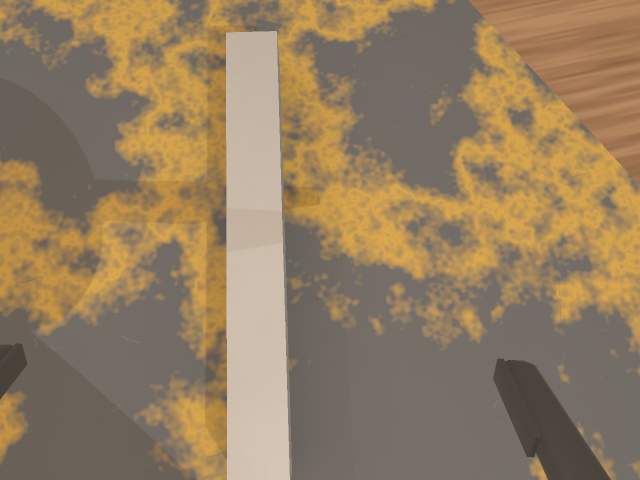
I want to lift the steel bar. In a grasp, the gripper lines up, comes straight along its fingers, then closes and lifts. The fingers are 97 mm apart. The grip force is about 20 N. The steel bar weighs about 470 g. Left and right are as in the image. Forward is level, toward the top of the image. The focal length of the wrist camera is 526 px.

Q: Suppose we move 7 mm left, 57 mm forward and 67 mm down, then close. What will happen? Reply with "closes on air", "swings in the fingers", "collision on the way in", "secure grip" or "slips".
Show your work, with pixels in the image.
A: Open fingertips: (125, 195) and (397, 204)
Their height above the table: 13 mm
Way in: clear.
The fingers overlap it by 13 mm from their tips.
Width at the pads: 18 mm
Once gripped, the pads press on it head-on.
Weight: about 470 g
Center of mass: (257, 241)
The pads can hold that.
Answer: secure grip

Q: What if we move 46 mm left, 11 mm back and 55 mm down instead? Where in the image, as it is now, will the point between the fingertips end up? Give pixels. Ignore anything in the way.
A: (122, 402)

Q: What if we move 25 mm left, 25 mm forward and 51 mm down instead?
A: (197, 282)

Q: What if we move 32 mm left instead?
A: (103, 360)
